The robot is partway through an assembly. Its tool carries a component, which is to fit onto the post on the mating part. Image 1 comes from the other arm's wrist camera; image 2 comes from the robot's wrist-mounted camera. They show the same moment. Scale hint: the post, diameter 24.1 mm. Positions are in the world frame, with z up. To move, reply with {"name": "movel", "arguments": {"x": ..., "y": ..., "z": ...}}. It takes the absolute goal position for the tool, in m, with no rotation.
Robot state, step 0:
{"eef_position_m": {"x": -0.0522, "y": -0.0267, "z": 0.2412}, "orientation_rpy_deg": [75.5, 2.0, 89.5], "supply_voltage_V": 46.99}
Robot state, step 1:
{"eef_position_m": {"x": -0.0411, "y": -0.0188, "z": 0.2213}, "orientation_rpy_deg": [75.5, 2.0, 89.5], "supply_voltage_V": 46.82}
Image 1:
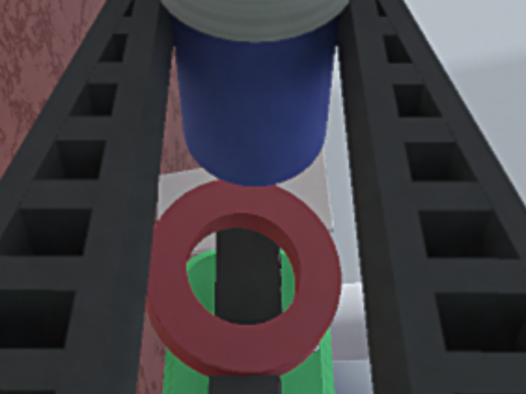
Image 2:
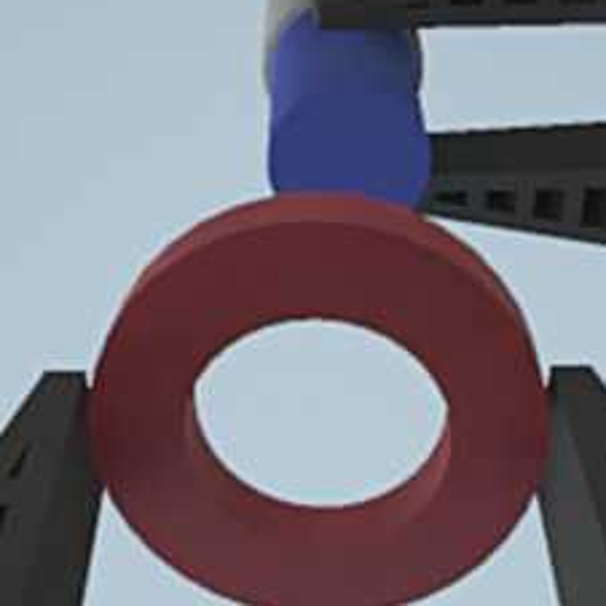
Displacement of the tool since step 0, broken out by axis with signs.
{"x": 0.0111, "y": 0.0079, "z": -0.0199}

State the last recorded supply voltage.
46.82 V

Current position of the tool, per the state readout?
{"x": -0.0411, "y": -0.0188, "z": 0.2213}
